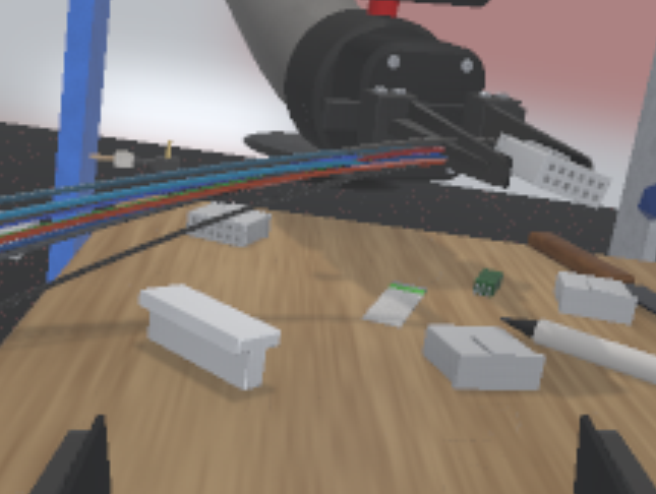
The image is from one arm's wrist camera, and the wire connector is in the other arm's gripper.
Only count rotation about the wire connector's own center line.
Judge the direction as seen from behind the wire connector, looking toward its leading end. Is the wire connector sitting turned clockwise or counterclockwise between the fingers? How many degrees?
17 degrees counterclockwise
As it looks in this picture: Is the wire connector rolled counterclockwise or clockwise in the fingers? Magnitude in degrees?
17 degrees clockwise
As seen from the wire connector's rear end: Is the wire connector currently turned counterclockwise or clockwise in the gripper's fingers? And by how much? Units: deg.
17 degrees counterclockwise
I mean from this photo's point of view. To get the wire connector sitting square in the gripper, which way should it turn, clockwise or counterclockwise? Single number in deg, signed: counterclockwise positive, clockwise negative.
17
